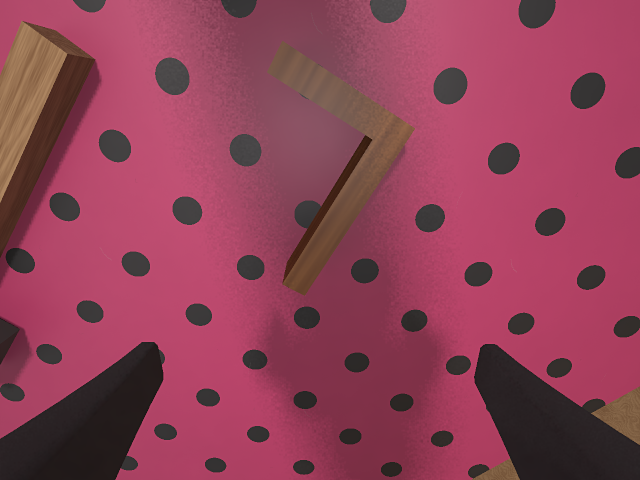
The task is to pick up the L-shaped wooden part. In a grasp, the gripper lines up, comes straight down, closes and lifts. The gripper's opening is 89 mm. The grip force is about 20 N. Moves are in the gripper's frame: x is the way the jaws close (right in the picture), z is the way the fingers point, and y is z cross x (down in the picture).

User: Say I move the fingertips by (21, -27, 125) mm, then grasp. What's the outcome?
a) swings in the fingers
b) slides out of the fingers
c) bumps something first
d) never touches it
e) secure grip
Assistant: e

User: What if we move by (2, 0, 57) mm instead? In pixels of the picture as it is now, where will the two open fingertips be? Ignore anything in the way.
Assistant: (221, 270) and (425, 272)

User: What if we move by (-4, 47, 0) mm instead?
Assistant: (172, 475) and (441, 477)

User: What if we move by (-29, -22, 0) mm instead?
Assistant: (34, 290) and (379, 293)

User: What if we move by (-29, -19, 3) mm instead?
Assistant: (47, 293) and (377, 295)
